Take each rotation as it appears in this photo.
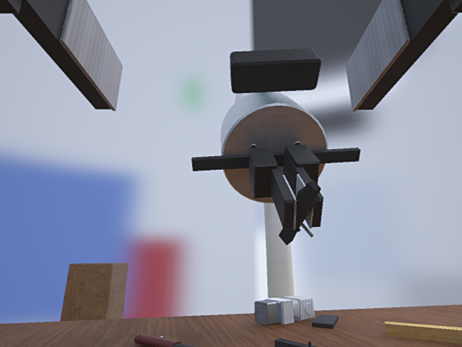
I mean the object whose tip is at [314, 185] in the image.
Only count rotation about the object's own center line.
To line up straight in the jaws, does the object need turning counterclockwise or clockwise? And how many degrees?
clockwise, 31.5°

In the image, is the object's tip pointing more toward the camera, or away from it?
toward
